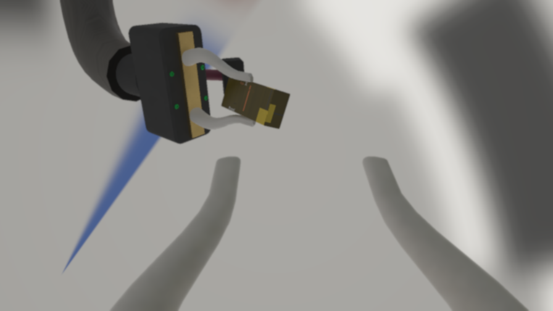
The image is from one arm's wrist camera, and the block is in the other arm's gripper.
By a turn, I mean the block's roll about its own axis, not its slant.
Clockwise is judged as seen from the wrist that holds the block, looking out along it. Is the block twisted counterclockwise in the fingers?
Yes
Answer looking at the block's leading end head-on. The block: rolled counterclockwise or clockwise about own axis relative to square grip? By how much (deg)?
24° clockwise
